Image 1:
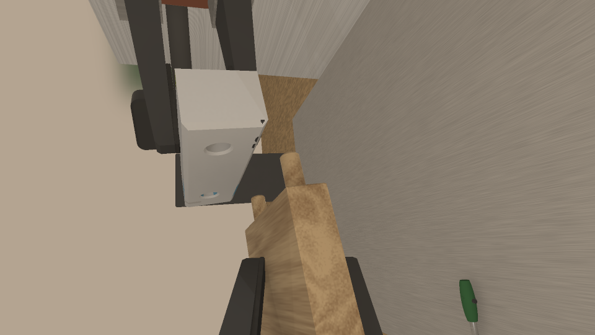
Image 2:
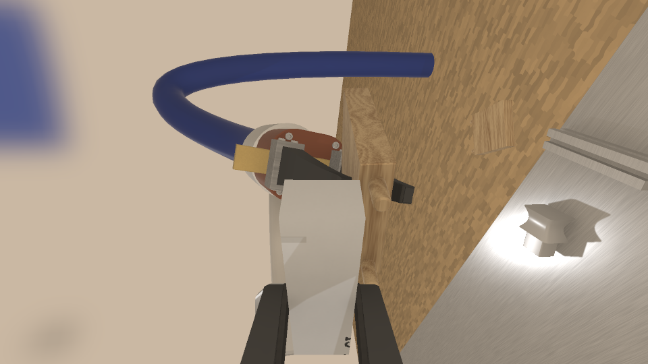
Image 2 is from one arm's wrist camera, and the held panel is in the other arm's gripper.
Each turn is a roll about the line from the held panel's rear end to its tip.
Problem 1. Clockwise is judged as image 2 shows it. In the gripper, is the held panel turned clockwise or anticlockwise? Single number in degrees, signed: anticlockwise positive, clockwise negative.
21

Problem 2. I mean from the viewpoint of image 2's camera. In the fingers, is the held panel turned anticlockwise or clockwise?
Anticlockwise
